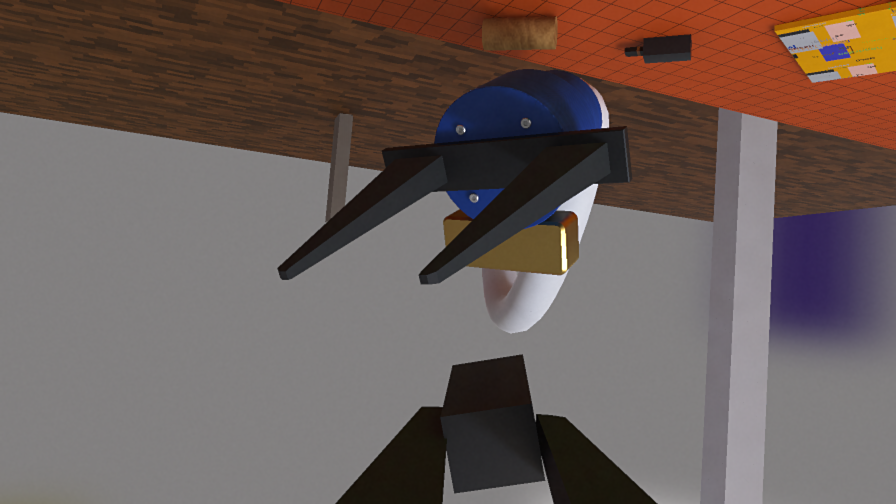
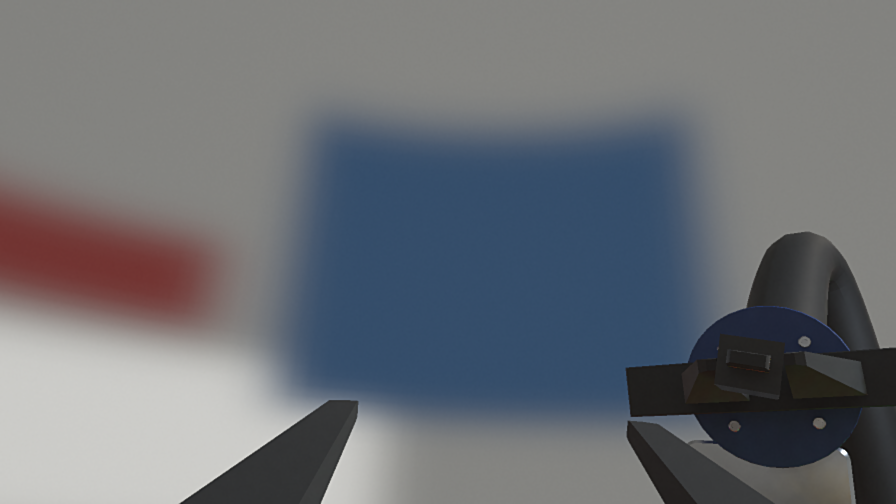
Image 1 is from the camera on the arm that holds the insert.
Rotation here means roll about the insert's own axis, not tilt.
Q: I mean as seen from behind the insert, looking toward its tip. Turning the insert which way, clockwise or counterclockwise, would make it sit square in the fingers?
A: Clockwise
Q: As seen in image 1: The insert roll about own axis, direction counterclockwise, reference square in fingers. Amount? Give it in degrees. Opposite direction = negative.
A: 14
